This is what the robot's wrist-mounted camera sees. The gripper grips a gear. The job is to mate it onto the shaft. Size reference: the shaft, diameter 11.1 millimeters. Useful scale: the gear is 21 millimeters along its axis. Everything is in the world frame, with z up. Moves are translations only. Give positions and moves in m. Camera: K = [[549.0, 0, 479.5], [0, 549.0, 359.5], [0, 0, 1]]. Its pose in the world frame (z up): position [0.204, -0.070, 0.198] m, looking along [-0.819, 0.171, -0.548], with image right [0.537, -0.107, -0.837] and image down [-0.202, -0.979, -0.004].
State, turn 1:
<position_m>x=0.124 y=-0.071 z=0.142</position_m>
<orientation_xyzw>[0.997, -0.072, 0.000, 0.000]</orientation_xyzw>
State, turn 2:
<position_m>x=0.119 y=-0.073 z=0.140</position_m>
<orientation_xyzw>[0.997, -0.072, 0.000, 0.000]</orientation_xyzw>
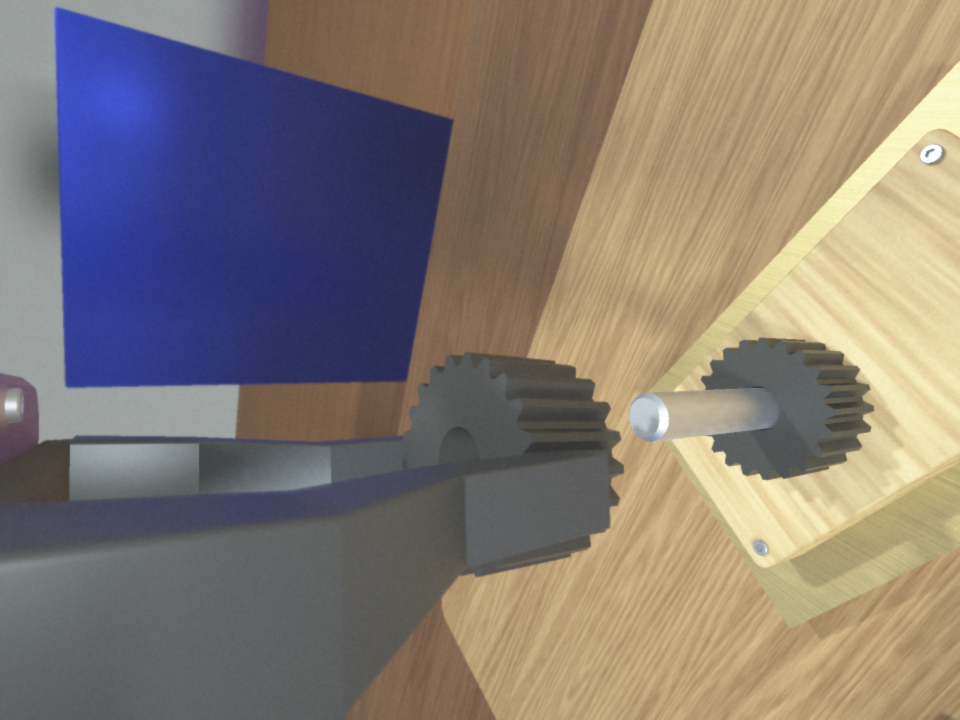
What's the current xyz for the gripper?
x=0.119 y=-0.073 z=0.140
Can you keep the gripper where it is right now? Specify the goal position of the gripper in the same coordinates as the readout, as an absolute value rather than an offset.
x=0.119 y=-0.073 z=0.140
